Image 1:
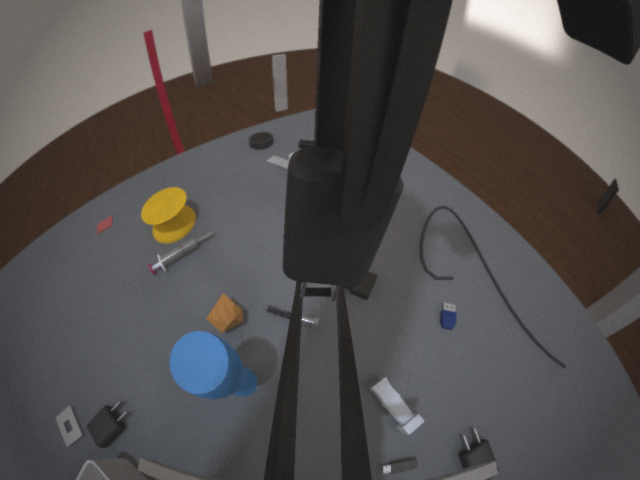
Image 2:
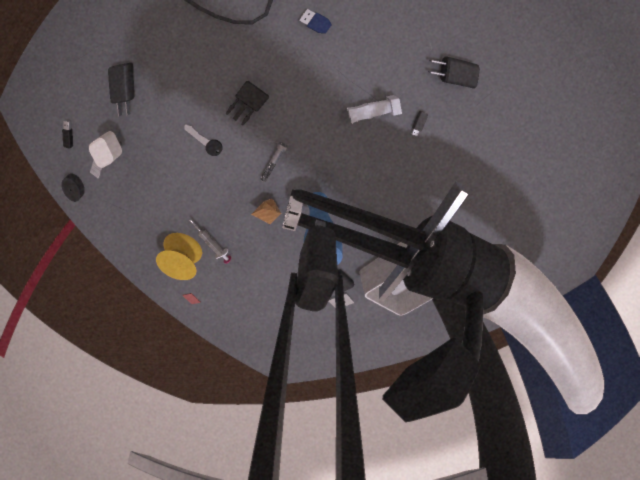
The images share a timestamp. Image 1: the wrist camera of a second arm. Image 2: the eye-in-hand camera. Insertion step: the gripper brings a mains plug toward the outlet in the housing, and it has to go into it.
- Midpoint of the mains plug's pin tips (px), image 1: (317, 293)
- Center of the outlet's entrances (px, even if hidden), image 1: (319, 260)
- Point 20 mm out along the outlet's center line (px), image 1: (320, 229)
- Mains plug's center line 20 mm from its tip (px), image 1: (325, 263)
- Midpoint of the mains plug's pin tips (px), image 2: (317, 229)
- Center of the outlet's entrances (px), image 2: (291, 220)
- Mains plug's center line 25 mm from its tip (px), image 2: (316, 251)
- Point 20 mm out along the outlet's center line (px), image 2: (287, 240)
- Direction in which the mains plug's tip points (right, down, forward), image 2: [0.01, -0.58, 0.82]
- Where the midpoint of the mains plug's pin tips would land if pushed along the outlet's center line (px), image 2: (317, 228)
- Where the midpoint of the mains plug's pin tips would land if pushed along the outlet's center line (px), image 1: (317, 294)
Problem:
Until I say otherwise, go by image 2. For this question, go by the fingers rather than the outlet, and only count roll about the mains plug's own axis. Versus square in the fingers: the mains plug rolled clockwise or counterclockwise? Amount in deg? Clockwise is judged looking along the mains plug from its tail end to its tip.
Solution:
16 degrees clockwise
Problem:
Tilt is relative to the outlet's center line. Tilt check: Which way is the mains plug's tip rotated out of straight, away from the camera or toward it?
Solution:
The tip is rotated 7° away from the camera.
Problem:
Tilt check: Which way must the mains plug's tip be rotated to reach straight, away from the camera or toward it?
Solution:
The tip must be rotated 7° toward the camera.
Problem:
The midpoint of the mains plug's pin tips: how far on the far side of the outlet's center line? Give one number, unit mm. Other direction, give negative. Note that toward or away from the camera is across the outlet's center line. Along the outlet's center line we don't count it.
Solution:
4
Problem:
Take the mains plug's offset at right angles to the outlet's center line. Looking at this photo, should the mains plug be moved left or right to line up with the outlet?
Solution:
It should be moved left.
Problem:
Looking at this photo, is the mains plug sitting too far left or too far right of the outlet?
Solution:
It's sitting too far right.
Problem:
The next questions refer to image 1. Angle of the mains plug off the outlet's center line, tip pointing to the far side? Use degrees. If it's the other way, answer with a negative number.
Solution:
0
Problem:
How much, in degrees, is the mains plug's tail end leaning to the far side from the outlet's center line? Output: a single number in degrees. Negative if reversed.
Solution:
0
